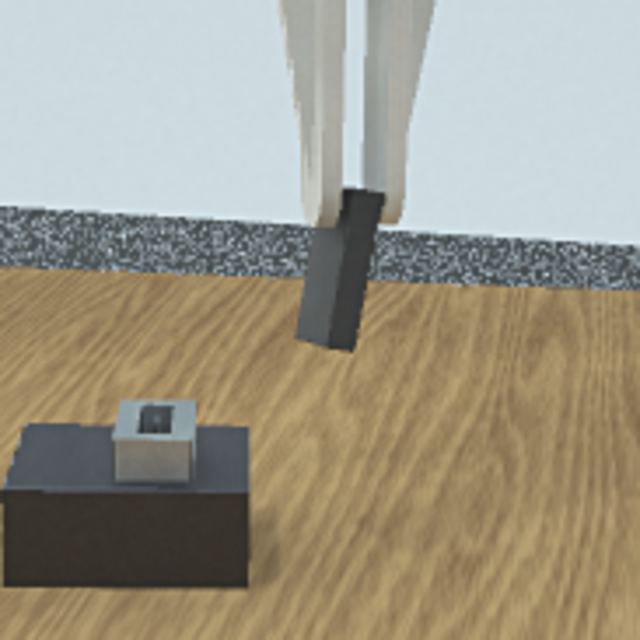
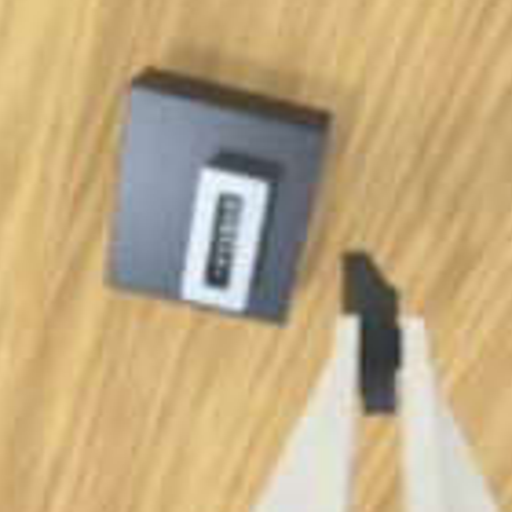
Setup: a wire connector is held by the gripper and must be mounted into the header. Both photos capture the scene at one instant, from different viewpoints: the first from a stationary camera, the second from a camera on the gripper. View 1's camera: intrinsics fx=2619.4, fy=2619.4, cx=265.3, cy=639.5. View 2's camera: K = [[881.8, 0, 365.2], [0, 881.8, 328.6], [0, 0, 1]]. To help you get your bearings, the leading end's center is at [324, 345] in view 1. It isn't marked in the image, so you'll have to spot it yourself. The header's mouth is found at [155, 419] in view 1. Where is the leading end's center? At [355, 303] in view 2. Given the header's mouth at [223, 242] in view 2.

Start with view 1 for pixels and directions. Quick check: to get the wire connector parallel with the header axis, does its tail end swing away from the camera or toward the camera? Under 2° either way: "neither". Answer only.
Toward

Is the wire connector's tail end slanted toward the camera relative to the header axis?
No

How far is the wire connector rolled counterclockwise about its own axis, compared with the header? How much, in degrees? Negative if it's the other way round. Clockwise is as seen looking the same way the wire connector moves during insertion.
13

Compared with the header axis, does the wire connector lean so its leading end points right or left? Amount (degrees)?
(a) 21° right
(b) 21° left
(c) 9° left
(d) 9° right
c

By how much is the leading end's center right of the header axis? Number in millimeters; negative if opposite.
27.4

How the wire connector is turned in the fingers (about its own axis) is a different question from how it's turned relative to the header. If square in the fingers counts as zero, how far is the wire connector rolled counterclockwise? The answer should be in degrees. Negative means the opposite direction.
1

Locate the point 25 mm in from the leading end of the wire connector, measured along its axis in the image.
[351, 192]

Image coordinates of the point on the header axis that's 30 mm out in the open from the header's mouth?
[155, 237]

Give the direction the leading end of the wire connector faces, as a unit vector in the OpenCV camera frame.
[-0.17, 0.97, 0.15]

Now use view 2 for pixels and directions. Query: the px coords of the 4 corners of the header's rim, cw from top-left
[218, 190], [246, 196], [228, 291], [201, 285]

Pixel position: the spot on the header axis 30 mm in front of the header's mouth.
[193, 310]

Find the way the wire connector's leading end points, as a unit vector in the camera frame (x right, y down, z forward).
[-0.17, -0.35, 0.92]

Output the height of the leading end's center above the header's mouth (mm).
12.6 mm

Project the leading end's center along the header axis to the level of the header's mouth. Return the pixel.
[357, 275]

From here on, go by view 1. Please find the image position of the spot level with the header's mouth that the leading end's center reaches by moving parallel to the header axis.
[322, 421]

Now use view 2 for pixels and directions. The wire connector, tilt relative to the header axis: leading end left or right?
Left

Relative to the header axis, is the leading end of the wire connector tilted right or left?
Left

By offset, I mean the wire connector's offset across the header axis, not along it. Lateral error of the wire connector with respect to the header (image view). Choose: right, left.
Right
